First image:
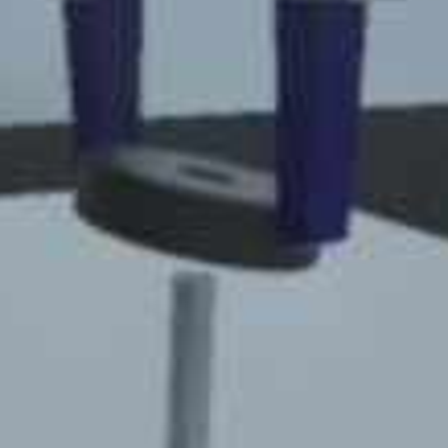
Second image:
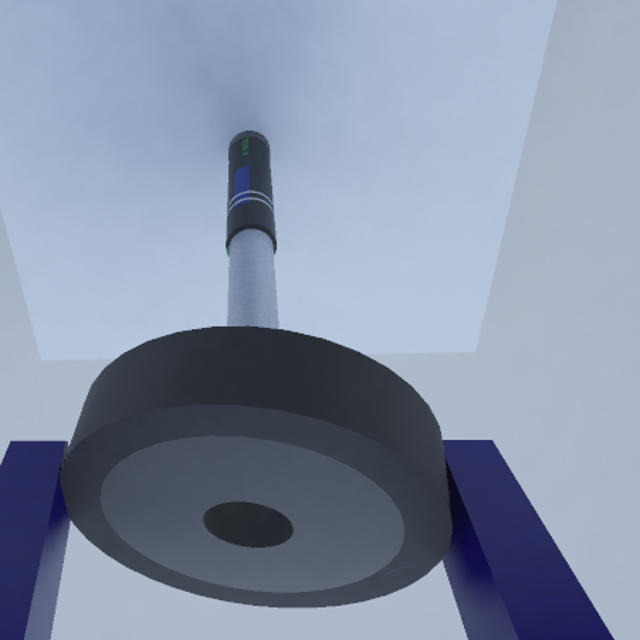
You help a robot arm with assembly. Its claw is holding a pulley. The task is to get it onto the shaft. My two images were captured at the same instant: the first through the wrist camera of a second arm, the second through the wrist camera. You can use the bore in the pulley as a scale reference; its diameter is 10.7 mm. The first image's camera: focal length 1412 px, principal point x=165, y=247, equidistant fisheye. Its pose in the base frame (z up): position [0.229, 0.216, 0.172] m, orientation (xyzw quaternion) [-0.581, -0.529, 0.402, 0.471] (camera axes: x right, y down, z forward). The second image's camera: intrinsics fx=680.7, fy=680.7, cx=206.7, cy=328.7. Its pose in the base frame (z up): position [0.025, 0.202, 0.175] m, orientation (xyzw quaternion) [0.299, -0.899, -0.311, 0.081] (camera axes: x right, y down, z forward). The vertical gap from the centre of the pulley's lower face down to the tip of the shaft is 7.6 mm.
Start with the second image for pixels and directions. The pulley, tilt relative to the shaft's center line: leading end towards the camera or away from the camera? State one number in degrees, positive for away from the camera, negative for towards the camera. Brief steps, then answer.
If it were straight, the pulley would be seen about 47° from end-on
It's seen about 55° from end-on
Its rear end leans 55 - 47 = 8° away from the camera, so its leading end points towards the camera
So: -8
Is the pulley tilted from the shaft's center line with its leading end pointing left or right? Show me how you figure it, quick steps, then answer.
Leading end at x=257, y=445
10 mm back along its center line: x=249, y=515
If it were straight, that would be at x=258, y=508
The difference has a component of 9.9 px left
At about 8.44 px/mm, that's 9.9 / 8.44 = 1.2 mm
Its rear end leans asin(1.2 / 10) = 7° that way, so its leading end points right
So: Right
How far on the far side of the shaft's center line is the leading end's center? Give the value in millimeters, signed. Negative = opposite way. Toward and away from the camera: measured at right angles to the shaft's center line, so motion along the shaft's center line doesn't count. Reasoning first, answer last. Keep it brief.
The second image: leading end at x=257, y=445, shaft at x=254, y=404
The first image: leading end at x=194, y=235, shaft at x=193, y=276
Let g be the gap along the axis, d the offset away from the second image's camera, and s the offset to the right in the second image
s ≈ 0.2 mm
In the second image it looks 5.4 mm out along the axis: 0.69 g + 0.72 d = 5.4
In the first image it looks 7.4 mm out along the axis: 0.97 g + 0.19 d + 0.17 s = 7.4
Solving: g = 7.5 mm, d = 0.3 mm
So: 0.3
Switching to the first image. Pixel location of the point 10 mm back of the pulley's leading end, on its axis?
x=206, y=182
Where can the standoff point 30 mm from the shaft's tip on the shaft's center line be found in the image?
x=199, y=113
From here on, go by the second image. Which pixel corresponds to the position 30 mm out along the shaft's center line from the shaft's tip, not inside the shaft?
x=258, y=605
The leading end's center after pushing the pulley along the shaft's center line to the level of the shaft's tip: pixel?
x=256, y=405
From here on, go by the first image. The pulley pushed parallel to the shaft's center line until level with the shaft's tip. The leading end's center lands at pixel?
x=193, y=276
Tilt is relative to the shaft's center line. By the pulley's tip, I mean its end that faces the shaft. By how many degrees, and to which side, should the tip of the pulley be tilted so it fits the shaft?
10° to the right
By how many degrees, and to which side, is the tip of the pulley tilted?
10° to the left
